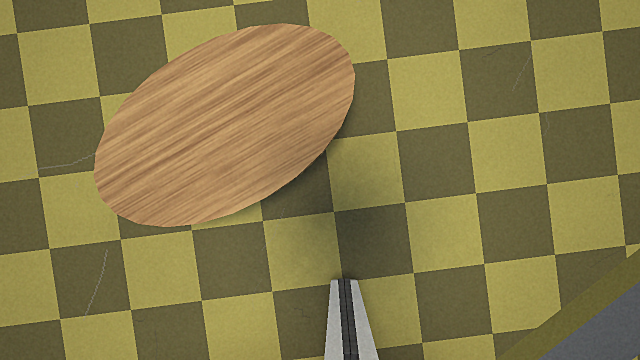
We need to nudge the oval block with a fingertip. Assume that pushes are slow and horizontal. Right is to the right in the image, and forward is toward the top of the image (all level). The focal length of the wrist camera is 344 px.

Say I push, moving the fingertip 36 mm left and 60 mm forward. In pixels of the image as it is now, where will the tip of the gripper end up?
(254, 139)

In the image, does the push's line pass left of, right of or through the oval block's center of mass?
Right of it

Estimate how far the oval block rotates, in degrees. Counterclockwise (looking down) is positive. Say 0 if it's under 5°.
6

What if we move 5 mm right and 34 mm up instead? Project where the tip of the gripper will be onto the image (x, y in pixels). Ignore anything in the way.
(365, 323)

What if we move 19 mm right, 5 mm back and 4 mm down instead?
(388, 294)

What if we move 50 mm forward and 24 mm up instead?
(349, 162)

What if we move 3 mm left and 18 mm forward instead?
(335, 243)
